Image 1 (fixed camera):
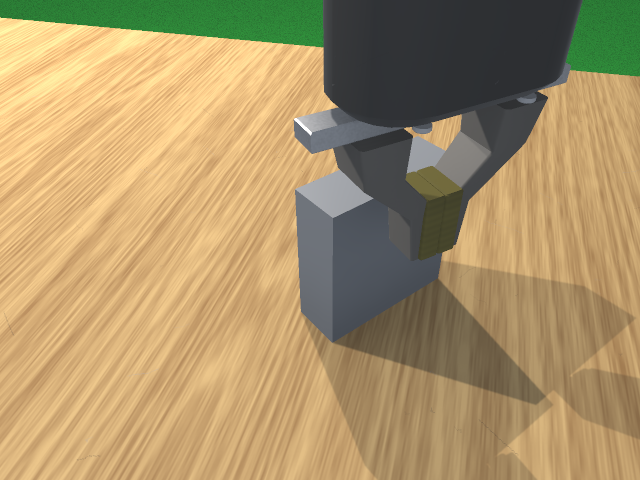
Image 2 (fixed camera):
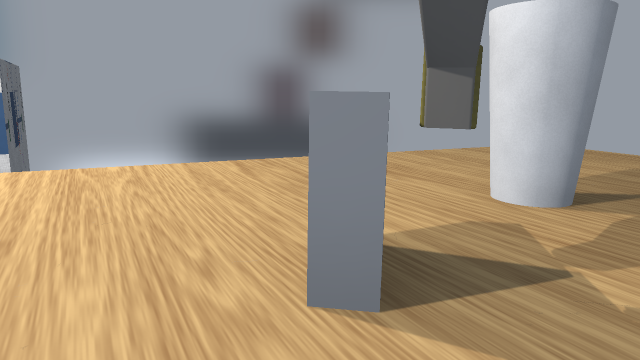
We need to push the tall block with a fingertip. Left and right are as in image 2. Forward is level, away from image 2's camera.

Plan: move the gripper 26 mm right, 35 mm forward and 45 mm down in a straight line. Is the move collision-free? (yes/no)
yes
